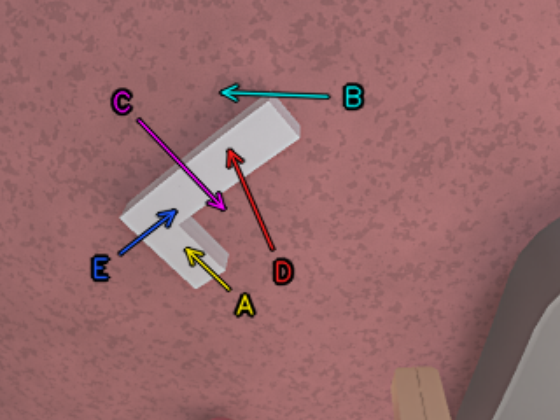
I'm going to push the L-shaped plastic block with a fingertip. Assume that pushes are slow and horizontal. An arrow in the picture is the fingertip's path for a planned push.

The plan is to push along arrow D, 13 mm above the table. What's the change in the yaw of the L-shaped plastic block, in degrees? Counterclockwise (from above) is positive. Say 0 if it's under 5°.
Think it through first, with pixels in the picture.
The push goes from (272, 249) to (229, 151).
In the picture, it goes mostly up.
The center of mass is at (200, 194). Projected to the push's height, it's at (199, 198).
The push's line passes right of the center of mass.
Pushing up, right of the center of mass, turns it counterclockwise.
Answer: 18
